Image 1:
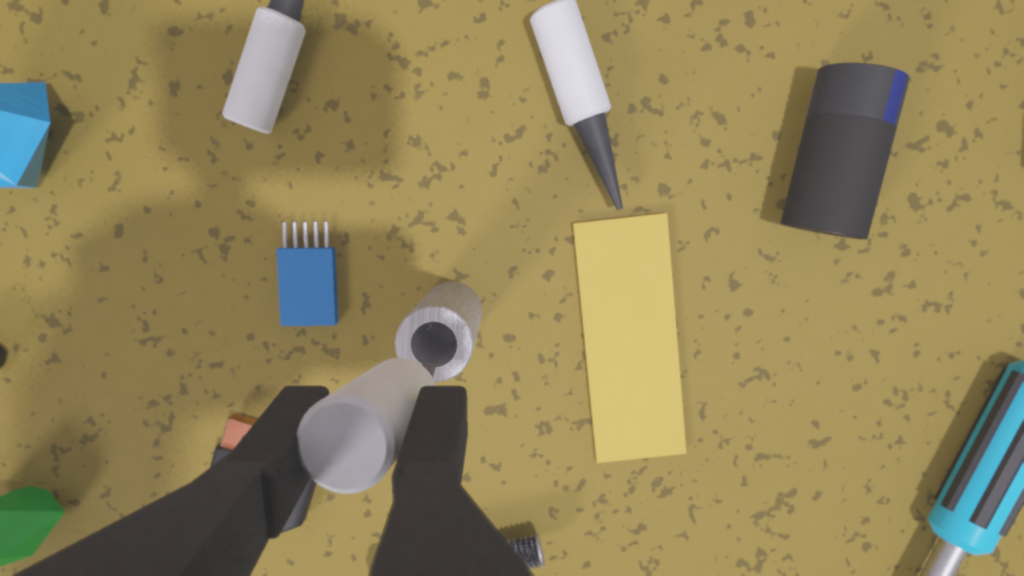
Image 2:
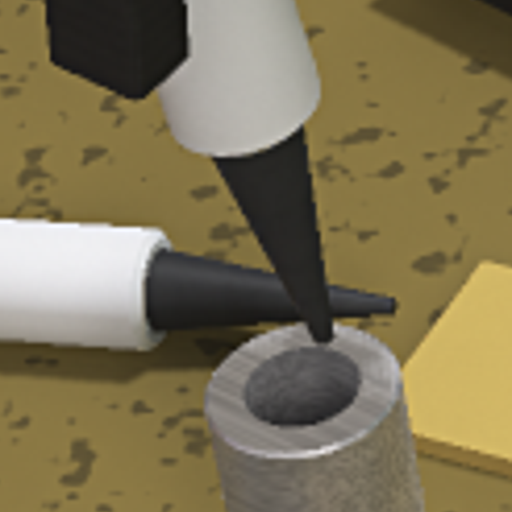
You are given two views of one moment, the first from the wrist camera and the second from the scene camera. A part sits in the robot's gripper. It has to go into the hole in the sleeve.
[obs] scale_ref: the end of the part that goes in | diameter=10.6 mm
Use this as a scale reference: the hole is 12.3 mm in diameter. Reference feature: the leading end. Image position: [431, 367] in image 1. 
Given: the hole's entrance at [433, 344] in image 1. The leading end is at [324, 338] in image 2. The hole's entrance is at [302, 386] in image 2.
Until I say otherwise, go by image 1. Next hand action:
Tilt the part's back end 4.5 degrees right and 4.0 degrees toward the bottom of the picture, pivoting on its leading end. Shift the part 4.1 mm toward the top of the picture. Then push it straight in.
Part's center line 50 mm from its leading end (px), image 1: [374, 417]
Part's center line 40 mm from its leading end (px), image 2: [223, 39]
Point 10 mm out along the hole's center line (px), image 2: [287, 314]
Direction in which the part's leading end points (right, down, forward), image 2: [0.21, 0.81, 0.55]
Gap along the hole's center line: 8.1 mm
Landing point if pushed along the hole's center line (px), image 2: [335, 397]
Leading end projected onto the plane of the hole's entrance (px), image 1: [435, 359]
